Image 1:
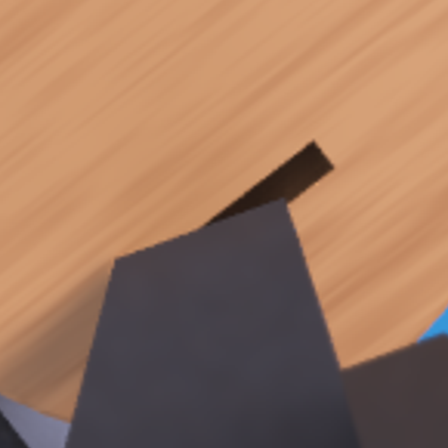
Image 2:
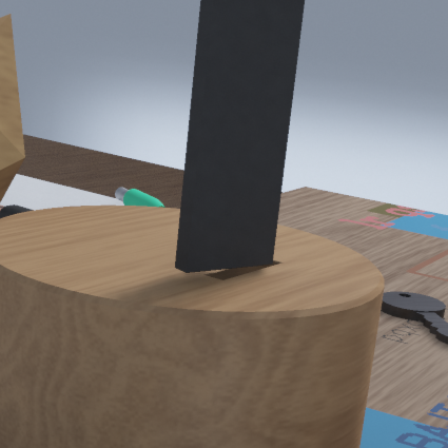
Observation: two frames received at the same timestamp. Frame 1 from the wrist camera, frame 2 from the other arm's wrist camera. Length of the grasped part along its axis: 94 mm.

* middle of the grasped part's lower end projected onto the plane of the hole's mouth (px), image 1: [204, 240]
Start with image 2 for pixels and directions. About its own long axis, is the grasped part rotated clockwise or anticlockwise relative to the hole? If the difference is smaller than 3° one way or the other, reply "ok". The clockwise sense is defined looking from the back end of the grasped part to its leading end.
clockwise
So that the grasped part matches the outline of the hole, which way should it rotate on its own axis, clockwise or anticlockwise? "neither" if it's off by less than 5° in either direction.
anticlockwise
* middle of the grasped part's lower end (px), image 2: [224, 266]
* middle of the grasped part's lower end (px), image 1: [204, 242]
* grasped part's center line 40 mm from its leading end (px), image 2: [247, 57]
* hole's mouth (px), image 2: [244, 268]
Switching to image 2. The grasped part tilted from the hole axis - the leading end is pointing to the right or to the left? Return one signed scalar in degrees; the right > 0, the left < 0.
0.0
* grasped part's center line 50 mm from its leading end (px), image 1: [206, 362]
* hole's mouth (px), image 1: [250, 210]
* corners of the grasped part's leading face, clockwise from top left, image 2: [174, 268], [260, 259], [272, 264], [186, 273]
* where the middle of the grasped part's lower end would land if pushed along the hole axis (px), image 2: [223, 273]
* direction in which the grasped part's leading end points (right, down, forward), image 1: [0.01, -0.14, 0.99]
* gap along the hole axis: 1.3 mm
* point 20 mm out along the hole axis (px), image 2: [256, 169]
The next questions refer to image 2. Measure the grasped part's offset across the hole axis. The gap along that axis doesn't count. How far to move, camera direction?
5.3 mm away from the camera.
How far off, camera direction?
5.3 mm too close to the camera.
